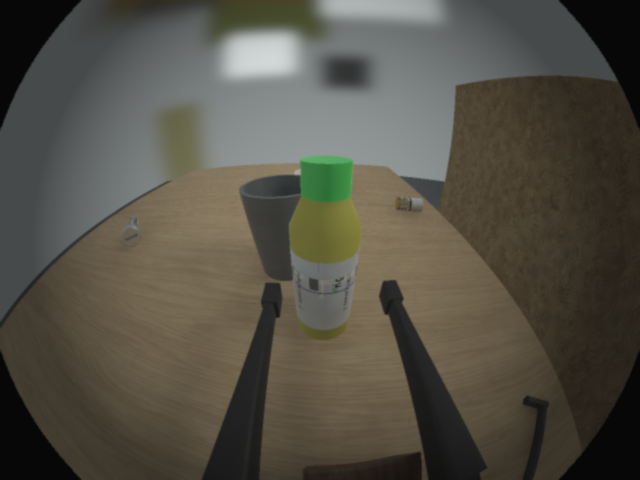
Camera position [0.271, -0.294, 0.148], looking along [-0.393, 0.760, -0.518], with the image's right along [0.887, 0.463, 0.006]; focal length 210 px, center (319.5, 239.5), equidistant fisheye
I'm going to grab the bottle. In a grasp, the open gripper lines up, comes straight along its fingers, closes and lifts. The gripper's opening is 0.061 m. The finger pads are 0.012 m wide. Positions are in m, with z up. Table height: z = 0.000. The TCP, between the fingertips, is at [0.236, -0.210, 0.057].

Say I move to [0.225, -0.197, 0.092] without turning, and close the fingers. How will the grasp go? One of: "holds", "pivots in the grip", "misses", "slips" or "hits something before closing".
holds
